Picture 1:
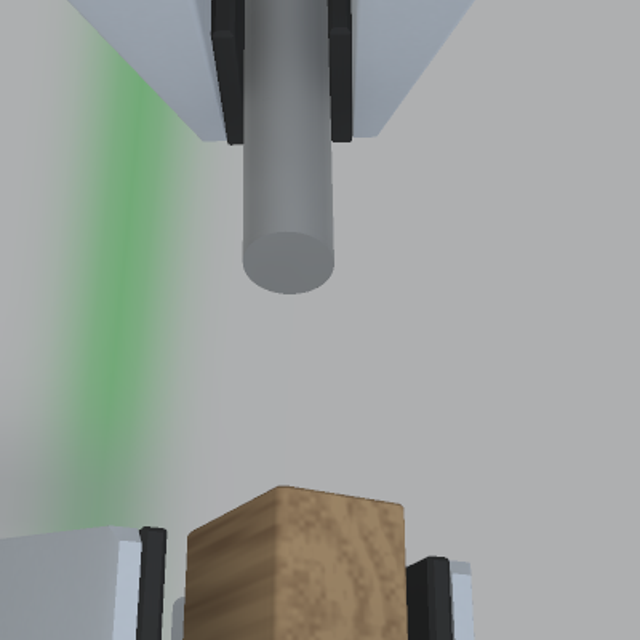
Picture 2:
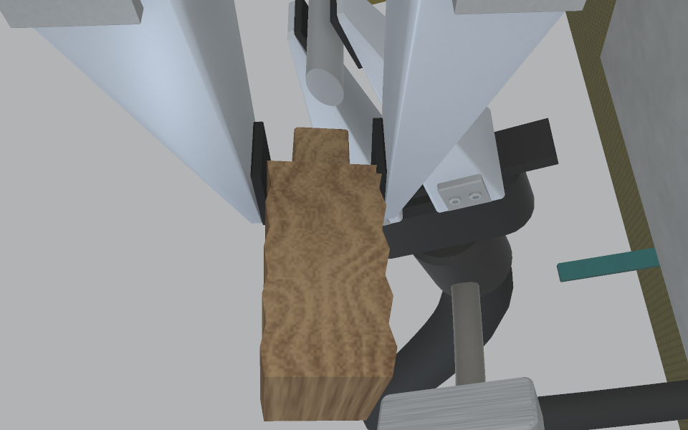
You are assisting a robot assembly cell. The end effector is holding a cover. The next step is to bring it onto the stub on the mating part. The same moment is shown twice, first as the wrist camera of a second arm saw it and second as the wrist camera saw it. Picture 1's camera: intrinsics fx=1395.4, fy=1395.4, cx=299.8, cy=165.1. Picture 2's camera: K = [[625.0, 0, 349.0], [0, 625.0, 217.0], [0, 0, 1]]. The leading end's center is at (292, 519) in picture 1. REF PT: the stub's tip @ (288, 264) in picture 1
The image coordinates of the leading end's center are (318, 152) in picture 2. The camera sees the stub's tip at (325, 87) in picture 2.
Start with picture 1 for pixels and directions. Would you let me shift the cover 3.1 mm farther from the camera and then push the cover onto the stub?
No. That move goes the wrong way. Roll the cover 30° counterclockwise, as seen from its back end. Move the cover 3.1 mm closer to the camera. Then guide it straight on.

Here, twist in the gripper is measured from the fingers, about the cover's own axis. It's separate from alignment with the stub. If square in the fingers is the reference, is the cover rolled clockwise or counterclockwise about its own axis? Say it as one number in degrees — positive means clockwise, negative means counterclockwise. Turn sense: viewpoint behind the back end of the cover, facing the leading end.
7
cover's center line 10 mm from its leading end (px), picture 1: (290, 625)
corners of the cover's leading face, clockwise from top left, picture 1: (184, 533), (278, 483), (408, 503), (303, 549)
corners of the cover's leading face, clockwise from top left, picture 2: (294, 126), (348, 128), (340, 175), (291, 173)
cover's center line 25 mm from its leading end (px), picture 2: (319, 234)
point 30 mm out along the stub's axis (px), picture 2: (323, 172)
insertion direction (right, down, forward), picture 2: [-0.01, -0.85, 0.53]
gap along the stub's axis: 25.5 mm
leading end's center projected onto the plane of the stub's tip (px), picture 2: (320, 80)
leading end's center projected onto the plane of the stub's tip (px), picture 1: (290, 276)

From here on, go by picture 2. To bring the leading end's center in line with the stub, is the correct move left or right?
right
